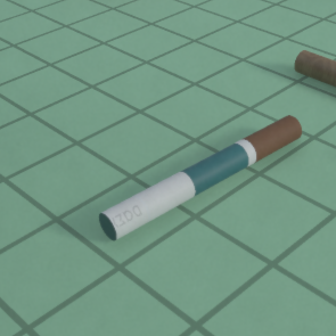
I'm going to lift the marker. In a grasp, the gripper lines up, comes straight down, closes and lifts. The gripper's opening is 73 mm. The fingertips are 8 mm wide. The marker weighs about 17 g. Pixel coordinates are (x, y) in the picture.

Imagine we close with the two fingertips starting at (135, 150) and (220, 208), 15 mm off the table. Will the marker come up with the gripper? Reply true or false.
false
